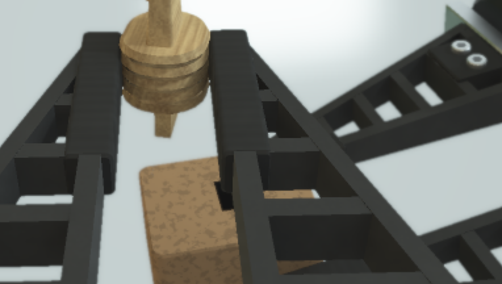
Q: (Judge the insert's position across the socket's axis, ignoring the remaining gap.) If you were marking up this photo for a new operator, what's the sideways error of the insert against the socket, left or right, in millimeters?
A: Left, 12.4 mm
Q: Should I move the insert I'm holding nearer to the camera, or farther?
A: I should move it farther.
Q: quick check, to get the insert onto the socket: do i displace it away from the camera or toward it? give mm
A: away from the camera, 6.9 mm
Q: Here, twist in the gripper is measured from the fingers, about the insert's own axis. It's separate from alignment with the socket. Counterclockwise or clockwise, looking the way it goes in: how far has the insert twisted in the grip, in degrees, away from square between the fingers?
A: clockwise, 12 degrees
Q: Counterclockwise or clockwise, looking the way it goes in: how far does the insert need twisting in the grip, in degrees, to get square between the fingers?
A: counterclockwise, 12 degrees
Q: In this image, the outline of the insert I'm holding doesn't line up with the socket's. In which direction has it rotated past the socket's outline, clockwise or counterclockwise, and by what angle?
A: Clockwise, 19°.
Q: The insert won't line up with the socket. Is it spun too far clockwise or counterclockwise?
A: It's spun 19° too far clockwise.
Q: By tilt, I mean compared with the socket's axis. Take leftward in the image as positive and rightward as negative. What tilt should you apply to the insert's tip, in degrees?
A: -3°
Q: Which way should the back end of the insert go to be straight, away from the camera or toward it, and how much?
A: Toward the camera, 2 degrees.
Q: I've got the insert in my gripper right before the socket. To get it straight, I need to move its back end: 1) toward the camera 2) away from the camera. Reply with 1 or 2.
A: 1
